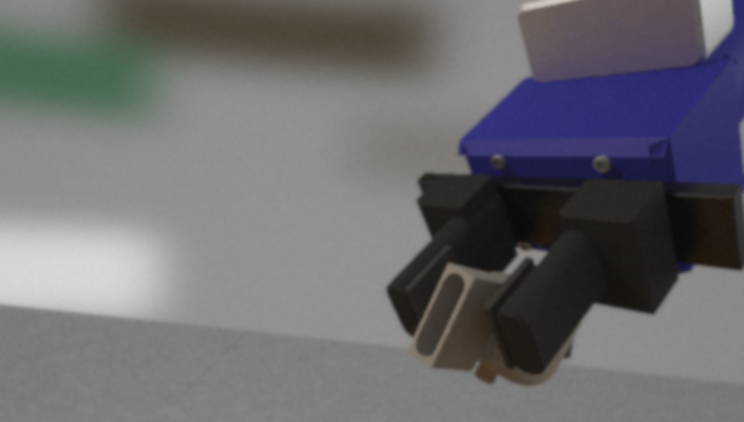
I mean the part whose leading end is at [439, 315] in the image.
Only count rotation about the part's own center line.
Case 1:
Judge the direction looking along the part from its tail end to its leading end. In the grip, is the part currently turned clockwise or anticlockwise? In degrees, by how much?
Anticlockwise, 15.5°
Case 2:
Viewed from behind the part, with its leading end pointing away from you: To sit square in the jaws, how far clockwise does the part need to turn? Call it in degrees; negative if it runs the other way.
15.5
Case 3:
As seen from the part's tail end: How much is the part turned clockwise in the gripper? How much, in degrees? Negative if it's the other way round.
-15.5
